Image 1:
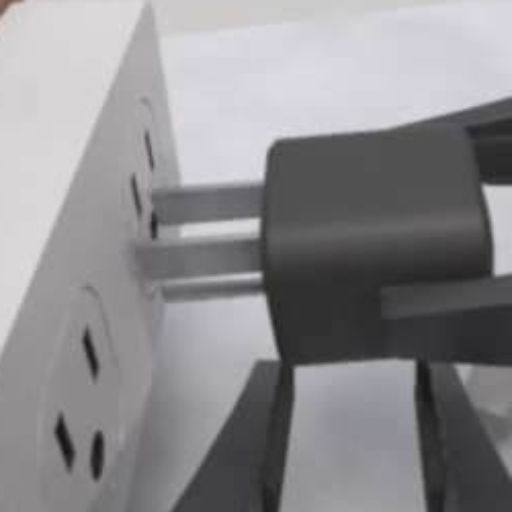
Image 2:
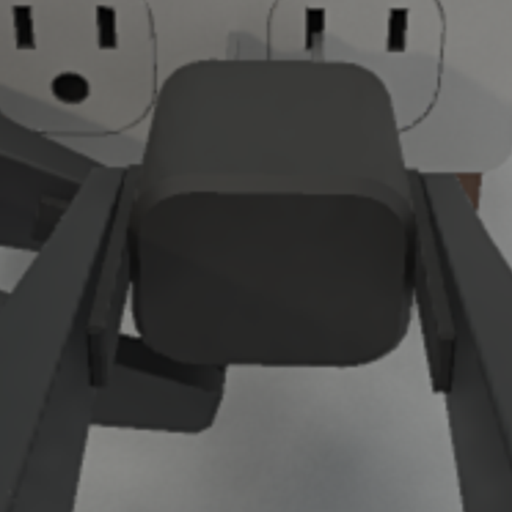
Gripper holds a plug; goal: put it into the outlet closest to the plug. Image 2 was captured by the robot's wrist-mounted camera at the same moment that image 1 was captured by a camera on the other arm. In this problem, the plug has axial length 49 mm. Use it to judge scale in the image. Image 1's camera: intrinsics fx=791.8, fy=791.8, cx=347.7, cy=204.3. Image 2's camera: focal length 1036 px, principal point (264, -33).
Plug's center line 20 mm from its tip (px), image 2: (273, 147)
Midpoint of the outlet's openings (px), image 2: (354, 58)
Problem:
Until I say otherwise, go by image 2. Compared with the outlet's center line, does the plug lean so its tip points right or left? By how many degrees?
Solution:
0°
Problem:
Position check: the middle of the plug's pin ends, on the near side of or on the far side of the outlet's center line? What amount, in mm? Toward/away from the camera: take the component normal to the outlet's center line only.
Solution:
Far side, 1.1 mm
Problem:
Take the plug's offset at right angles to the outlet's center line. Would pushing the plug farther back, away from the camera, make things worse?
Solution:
Yes
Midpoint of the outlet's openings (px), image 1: (148, 199)
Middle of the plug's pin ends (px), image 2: (274, 79)
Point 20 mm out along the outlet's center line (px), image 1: (271, 195)
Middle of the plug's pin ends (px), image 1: (155, 260)
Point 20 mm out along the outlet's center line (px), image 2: (365, 132)
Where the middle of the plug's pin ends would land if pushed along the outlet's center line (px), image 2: (274, 70)
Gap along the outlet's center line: 2.6 mm
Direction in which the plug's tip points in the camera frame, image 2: [0.02, -0.36, 0.93]
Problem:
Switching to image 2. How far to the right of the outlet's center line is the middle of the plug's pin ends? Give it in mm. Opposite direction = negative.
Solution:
-12.7
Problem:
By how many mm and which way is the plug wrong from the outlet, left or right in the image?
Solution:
12.7 mm left
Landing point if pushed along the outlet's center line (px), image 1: (137, 260)
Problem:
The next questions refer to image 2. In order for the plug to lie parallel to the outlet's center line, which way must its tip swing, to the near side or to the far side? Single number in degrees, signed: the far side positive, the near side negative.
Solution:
-5
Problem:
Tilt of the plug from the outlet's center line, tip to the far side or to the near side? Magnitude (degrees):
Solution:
Far side, 5°
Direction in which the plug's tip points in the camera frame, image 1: [-1.00, 0.09, 0.03]
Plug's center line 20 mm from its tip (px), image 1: (286, 249)
